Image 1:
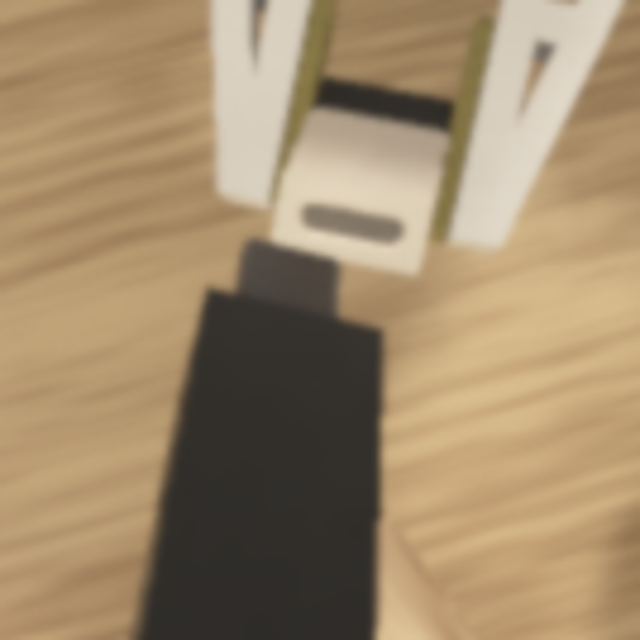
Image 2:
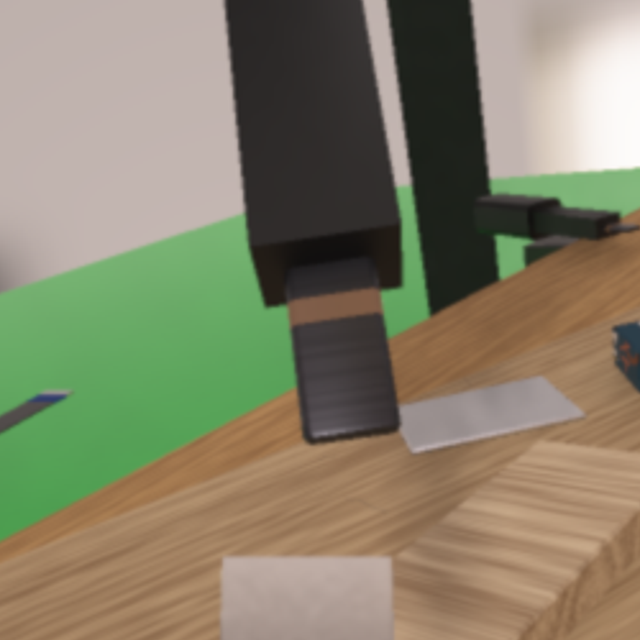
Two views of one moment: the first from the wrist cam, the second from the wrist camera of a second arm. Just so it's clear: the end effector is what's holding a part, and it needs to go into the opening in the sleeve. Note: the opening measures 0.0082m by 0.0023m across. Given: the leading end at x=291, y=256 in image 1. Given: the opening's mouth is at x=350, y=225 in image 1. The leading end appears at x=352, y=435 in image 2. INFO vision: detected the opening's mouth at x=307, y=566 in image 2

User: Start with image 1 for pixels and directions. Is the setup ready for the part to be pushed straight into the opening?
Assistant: Not yet. Tilt the part's tail end 6° left and 3° closer to the camera, pivoting on its leading end. Twist it 6° counterclockwise, as seen from its tail end. Shift the part 3.5 mm right. Then slide it straight in.
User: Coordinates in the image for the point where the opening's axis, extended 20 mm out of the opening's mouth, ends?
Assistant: x=315, y=338
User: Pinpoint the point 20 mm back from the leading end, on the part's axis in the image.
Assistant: x=274, y=405
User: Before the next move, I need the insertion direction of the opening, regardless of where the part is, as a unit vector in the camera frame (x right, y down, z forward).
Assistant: [0.21, -0.56, 0.80]
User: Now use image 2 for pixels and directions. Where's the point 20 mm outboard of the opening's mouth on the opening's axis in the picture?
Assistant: x=307, y=319
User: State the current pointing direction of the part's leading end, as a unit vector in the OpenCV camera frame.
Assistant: [0.11, 0.92, -0.37]
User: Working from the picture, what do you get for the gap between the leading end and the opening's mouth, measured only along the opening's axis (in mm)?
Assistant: 9.8
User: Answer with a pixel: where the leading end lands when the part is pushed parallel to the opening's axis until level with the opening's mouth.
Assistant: x=354, y=563
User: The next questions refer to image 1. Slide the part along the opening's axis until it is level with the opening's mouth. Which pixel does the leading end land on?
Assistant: x=310, y=206
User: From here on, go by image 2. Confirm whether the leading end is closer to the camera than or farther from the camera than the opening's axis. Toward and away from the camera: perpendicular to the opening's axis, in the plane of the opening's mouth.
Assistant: Closer
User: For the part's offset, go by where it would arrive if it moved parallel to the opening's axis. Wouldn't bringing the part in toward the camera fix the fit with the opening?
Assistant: No
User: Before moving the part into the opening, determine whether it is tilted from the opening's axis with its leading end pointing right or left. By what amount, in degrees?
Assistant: 6° right
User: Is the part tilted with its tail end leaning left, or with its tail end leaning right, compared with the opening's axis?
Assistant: Left
